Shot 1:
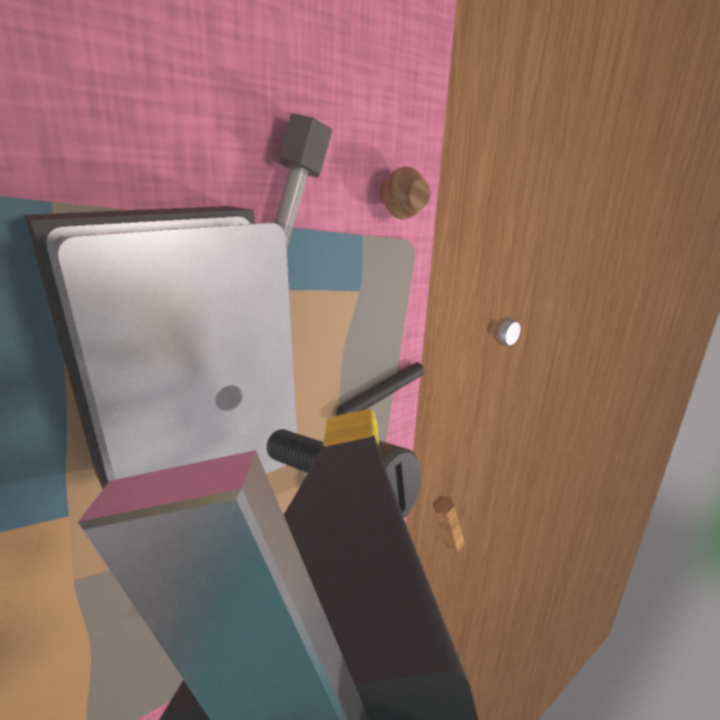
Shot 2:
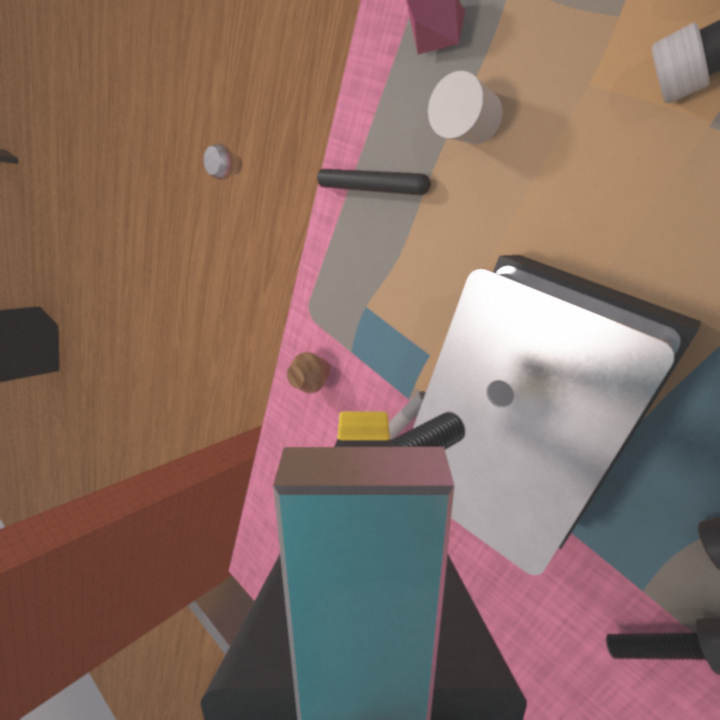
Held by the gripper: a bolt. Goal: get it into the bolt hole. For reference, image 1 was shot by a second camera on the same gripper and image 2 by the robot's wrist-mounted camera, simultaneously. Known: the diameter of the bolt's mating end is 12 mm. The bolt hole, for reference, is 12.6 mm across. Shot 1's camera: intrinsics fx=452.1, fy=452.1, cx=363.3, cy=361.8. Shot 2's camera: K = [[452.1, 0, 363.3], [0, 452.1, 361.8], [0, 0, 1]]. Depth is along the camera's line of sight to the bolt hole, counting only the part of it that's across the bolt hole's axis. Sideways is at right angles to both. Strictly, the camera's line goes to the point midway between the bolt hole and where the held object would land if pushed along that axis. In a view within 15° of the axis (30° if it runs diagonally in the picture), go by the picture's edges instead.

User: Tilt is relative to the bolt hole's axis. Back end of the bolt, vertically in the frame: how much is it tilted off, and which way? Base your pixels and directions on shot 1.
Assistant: 14°, up

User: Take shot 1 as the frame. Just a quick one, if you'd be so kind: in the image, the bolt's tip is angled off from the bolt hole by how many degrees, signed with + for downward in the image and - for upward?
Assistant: +14°
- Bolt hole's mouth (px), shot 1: [229, 398]
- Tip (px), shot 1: [278, 444]
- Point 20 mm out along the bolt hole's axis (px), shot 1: [248, 416]
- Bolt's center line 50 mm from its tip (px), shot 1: [382, 481]
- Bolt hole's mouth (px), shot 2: [499, 393]
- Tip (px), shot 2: [453, 426]
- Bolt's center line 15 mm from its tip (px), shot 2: [425, 441]
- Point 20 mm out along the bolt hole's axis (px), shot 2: [481, 406]
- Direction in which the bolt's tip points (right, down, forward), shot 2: [0.76, -0.27, 0.59]
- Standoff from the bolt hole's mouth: 45.5 mm
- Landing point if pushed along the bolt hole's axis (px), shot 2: [500, 394]
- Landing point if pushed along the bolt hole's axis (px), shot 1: [228, 398]

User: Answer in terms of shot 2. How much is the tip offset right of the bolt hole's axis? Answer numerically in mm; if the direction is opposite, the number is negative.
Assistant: 0.3
